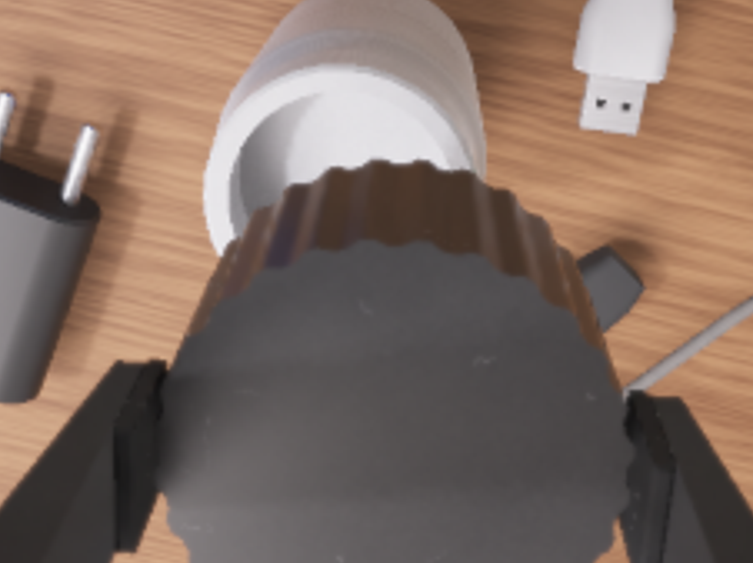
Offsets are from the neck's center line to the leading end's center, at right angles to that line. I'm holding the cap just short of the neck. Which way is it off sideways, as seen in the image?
Right.

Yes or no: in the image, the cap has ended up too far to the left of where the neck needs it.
No

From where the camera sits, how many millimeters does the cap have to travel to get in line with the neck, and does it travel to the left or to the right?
10.3 mm, to the left

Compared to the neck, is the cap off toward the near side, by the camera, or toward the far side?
Toward the far side, 5.2 mm.
